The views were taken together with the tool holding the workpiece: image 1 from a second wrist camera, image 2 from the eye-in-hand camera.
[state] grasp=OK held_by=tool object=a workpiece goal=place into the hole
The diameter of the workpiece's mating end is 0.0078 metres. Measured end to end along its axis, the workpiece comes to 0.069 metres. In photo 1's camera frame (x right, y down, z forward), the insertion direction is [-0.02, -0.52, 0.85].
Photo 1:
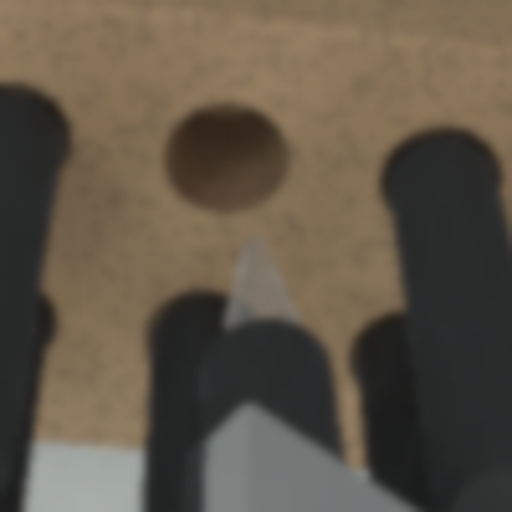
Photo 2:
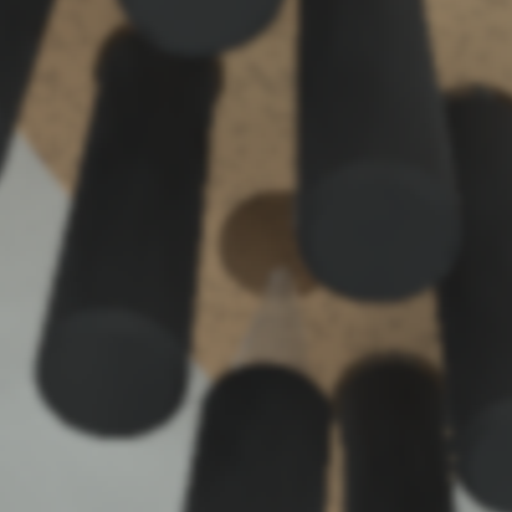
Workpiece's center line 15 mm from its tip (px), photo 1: (262, 331)
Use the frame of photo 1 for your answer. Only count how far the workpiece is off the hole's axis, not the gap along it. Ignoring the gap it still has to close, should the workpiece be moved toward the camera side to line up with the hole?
Yes
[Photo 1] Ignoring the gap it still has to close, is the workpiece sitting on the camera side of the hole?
No
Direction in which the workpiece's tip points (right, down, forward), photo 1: [-0.05, -0.49, 0.87]
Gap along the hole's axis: 11 mm
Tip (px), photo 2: (283, 275)
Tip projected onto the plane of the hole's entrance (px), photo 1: (252, 181)
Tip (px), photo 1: (254, 242)
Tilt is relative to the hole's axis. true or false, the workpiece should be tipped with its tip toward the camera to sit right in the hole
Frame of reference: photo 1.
true
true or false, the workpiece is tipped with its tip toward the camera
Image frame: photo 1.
false
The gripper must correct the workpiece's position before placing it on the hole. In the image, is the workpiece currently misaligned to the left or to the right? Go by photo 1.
To the right
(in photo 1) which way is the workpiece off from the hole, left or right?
right
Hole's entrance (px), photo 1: (226, 159)
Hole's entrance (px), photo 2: (281, 245)
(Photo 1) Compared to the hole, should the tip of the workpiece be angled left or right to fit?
Right.
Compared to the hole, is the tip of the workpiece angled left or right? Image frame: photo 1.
Left.
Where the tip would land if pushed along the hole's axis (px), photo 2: (284, 213)
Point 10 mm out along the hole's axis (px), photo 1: (226, 213)
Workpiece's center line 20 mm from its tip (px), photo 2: (267, 407)
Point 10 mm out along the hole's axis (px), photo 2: (280, 301)
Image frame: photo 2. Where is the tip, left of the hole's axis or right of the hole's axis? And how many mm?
0 mm
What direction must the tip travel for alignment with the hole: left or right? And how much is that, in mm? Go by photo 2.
0 mm
